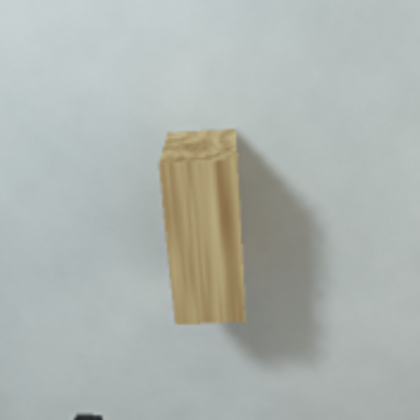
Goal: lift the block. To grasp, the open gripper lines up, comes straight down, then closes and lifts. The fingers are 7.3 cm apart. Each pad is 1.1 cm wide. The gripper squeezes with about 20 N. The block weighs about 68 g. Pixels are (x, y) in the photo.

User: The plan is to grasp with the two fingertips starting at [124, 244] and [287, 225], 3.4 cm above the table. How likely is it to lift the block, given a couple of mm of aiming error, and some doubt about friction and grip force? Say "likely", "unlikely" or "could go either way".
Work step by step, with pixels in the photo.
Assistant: Way in: clear.
The fingers overlap it by 1.3 cm from their tips.
Width at the pads: 3.2 cm
Once gripped, the pads press on it head-on.
Weight: about 68 g
Center of mass: [205, 225], 0.0 cm horizontally from the middle of where it's gripped
The pads can hold that.
Answer: likely
